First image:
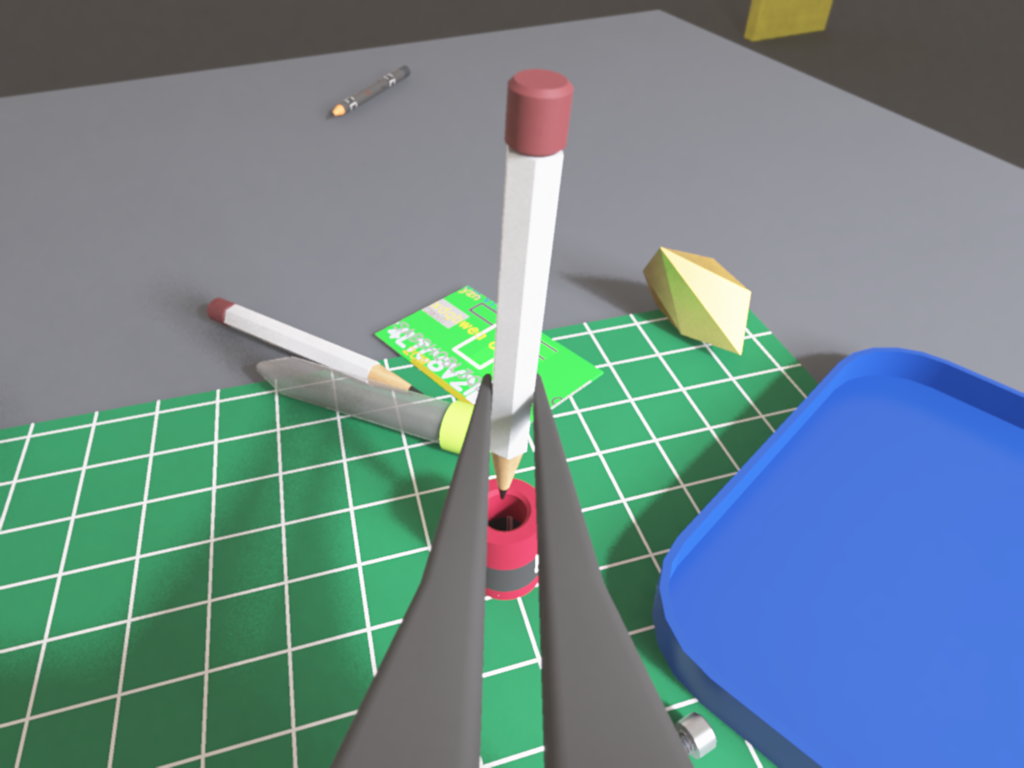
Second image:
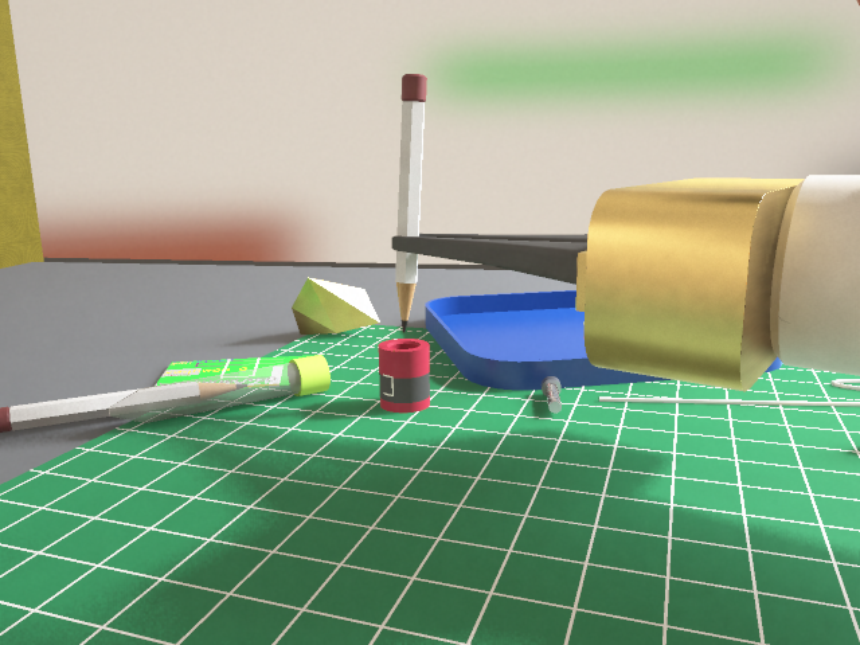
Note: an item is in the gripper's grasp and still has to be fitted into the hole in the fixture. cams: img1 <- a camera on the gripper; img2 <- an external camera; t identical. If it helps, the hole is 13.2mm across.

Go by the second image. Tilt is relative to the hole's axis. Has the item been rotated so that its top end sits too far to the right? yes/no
yes

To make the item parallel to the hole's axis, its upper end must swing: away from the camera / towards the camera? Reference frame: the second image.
towards

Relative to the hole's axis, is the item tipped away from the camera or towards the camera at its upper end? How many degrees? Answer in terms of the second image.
away, 2°

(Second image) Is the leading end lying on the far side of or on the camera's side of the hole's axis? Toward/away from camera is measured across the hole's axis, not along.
camera's side

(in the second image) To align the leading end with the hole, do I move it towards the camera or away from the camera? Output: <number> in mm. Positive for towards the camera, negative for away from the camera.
-0.8
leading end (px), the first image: (502, 497)
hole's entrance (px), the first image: (504, 509)
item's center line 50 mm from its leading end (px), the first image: (514, 366)
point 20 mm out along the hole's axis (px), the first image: (503, 463)
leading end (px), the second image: (404, 332)
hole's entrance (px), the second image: (403, 344)
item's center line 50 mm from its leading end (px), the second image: (408, 223)
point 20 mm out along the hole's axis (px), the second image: (402, 302)
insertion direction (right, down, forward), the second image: [0.01, 0.97, 0.23]
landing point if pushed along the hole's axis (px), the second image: (404, 345)
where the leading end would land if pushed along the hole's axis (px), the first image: (502, 511)
